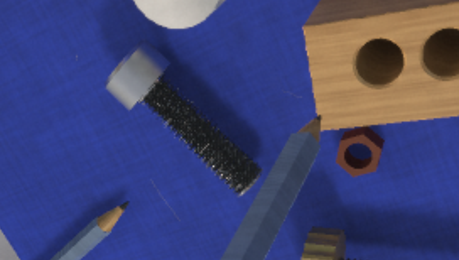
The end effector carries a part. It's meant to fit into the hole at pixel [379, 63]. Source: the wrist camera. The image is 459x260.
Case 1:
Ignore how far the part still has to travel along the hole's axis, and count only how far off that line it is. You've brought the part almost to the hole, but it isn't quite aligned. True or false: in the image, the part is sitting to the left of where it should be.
True
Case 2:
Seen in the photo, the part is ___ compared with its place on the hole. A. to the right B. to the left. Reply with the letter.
B
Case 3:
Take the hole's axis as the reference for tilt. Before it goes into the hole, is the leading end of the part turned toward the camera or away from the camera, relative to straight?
toward
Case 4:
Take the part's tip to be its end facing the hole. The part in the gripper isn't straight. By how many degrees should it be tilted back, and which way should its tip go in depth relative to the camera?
2°, tip away from the camera
